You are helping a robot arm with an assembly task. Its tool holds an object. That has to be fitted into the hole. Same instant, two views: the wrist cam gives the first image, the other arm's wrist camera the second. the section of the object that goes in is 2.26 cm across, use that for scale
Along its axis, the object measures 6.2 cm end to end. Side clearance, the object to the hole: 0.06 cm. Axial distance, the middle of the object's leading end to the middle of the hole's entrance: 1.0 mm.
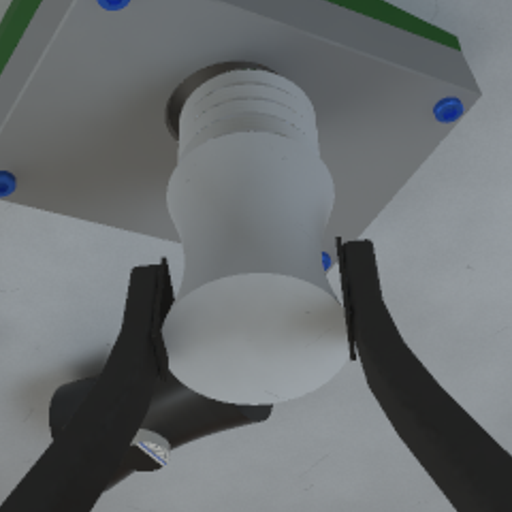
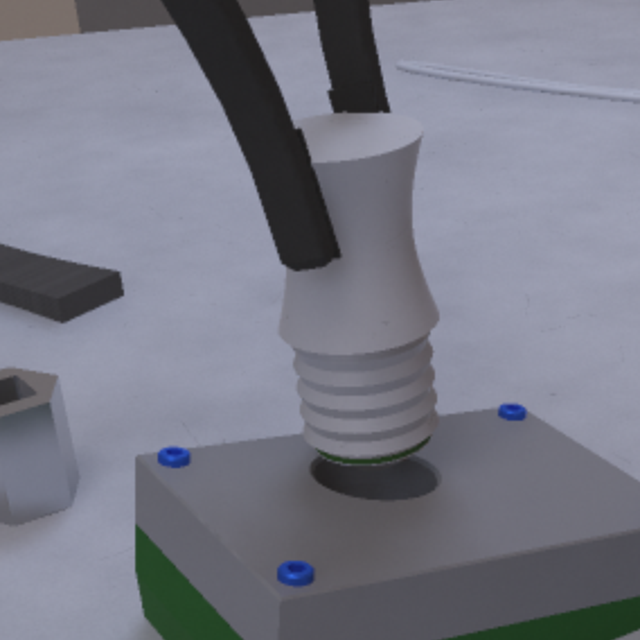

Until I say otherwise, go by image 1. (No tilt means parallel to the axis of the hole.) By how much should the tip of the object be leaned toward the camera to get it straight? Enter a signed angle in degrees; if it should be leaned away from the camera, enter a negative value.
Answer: 8.0°
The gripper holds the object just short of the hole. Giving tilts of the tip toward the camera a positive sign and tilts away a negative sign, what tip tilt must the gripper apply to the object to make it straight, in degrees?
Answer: +8.0°
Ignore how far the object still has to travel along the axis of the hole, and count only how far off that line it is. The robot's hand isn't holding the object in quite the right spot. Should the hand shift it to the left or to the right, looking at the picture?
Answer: It should shift it to the left.
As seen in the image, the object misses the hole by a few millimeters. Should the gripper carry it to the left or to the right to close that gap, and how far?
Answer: To the left, 3.8 mm
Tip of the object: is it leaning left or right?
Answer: Right.
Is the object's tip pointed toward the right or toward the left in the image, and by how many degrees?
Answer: Toward the right, 7.6°
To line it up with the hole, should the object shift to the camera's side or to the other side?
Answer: the other side
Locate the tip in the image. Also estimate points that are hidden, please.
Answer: (246, 102)
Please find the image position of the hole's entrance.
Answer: (228, 109)
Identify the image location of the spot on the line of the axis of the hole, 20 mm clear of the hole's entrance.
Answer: (246, 182)
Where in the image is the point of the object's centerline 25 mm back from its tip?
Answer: (250, 185)
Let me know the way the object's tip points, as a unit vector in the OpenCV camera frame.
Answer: [-0.03, -0.60, 0.80]
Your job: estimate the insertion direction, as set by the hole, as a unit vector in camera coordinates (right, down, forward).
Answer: [-0.19, -0.67, 0.72]
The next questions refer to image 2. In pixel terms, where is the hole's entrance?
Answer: (375, 472)
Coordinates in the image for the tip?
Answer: (375, 459)
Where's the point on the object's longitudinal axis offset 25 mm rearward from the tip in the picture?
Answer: (361, 338)
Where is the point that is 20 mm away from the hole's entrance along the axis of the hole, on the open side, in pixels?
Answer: (383, 373)
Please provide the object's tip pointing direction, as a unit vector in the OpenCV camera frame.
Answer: [0.07, 0.84, 0.54]
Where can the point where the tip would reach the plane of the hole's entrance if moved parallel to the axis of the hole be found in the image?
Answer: (374, 464)
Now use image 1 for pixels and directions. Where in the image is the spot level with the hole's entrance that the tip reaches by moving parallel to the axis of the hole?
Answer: (245, 99)
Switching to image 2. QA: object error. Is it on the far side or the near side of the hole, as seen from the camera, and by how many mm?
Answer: Far side, 4.2 mm
